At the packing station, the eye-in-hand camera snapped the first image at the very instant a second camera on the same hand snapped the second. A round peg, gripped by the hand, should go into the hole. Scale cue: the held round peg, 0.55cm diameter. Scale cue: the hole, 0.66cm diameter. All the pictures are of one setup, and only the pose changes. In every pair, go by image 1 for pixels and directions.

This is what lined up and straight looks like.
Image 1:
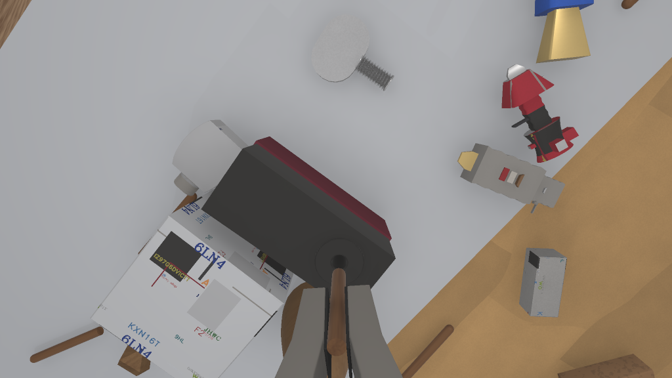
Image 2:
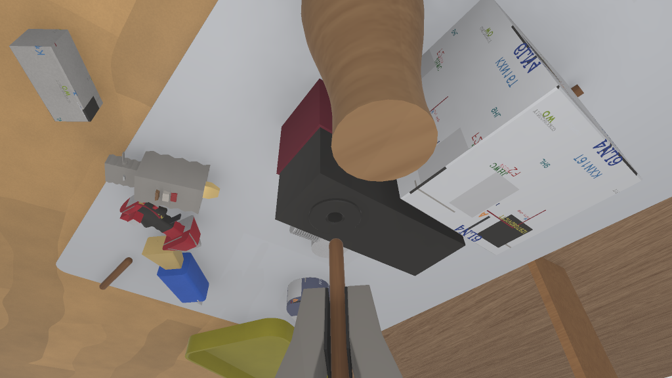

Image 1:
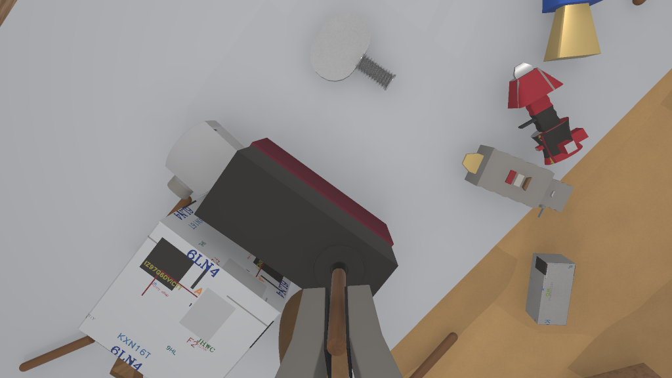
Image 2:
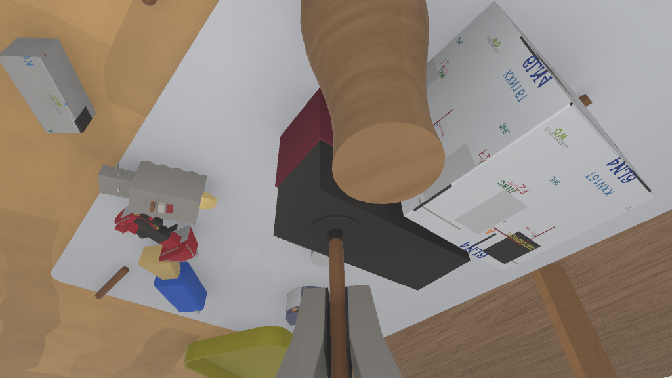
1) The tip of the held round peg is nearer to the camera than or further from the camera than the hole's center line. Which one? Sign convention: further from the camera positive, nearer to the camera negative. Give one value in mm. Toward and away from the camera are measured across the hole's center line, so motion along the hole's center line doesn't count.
-0.1
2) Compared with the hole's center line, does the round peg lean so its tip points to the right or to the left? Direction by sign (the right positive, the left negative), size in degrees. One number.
0
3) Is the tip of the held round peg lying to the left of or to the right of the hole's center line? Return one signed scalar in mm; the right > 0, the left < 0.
0.0
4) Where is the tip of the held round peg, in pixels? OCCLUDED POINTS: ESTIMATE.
(339, 272)
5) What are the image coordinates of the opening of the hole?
(339, 270)
